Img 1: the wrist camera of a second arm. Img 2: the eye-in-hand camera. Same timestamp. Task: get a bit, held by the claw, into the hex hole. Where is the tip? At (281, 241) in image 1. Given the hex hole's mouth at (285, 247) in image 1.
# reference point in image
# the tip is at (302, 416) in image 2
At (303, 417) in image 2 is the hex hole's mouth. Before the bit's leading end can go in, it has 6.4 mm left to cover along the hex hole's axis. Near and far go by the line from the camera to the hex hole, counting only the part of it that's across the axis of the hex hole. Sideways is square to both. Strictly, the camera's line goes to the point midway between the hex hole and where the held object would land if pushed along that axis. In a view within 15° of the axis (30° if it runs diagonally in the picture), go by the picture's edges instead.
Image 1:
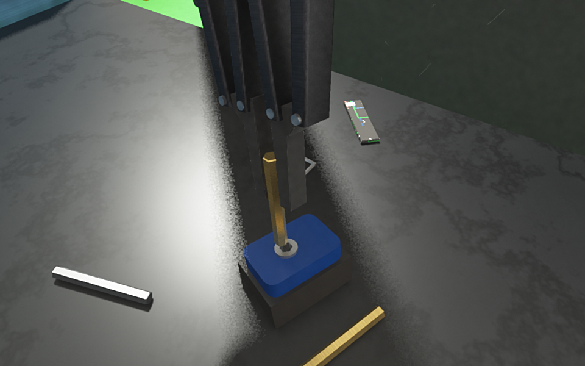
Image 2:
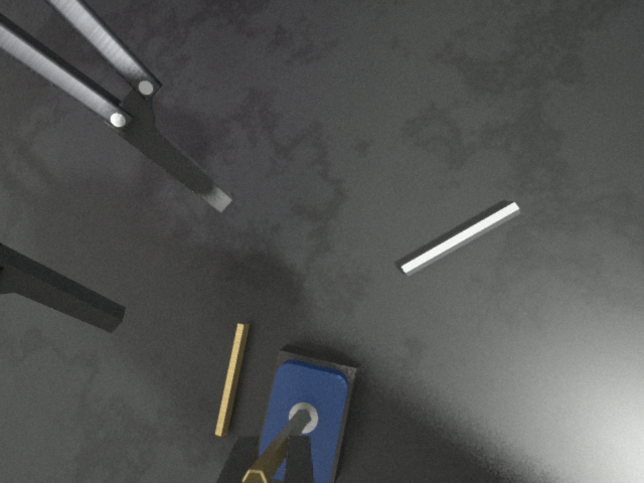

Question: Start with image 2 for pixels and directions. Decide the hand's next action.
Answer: Tilt the bit's tail end 5 degrees to the right, pivoting on its tip. Twist it 11 degrees clockwise, as seen from its tail end. Move the bit 0.2 cm further from the camera. Then guide it straight in.
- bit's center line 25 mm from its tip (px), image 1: (277, 213)
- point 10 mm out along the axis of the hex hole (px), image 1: (284, 235)
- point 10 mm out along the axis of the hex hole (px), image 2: (300, 425)
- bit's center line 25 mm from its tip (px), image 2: (289, 435)
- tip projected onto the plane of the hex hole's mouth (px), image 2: (304, 412)
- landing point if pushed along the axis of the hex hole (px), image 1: (282, 249)
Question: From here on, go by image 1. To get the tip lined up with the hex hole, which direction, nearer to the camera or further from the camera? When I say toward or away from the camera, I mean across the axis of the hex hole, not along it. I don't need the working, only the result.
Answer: further
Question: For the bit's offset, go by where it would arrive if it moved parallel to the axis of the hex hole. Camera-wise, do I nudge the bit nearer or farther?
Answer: farther
